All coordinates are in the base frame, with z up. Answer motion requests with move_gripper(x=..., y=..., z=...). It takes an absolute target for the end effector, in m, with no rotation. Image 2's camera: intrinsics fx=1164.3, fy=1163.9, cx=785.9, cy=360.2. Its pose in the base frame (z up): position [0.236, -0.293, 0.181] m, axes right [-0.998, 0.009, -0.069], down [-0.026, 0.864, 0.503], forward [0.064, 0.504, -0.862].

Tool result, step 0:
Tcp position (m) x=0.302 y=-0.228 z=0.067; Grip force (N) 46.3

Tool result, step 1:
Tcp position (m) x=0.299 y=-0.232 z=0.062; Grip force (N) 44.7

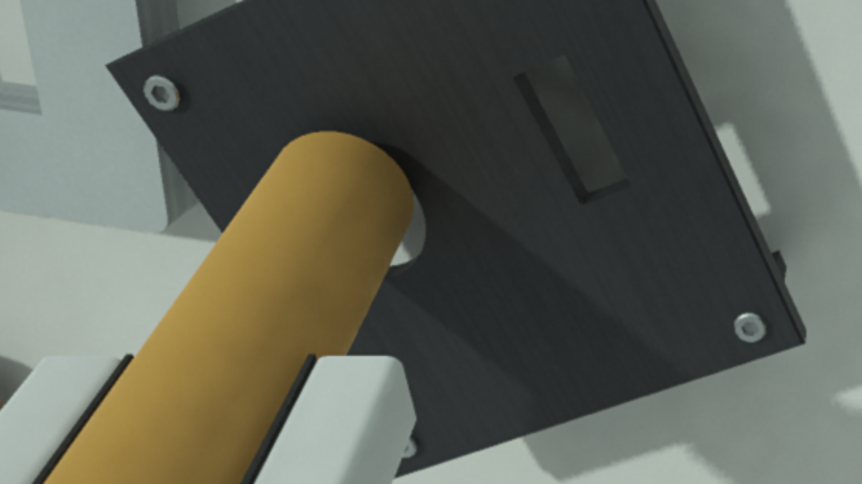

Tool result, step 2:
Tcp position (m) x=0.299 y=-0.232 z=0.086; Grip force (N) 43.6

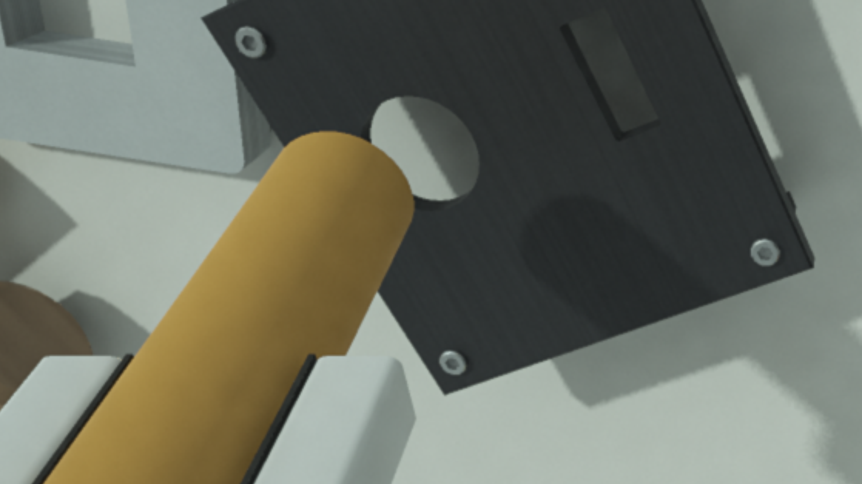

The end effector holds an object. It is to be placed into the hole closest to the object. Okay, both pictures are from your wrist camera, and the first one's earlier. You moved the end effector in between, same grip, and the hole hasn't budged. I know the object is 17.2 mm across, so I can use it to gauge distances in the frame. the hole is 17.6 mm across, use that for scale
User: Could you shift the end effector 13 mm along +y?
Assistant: move_gripper(x=0.299, y=-0.219, z=0.086)

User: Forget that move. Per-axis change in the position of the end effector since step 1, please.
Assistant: x=0.000 y=0.000 z=0.024

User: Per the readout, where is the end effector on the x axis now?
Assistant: 0.299 m
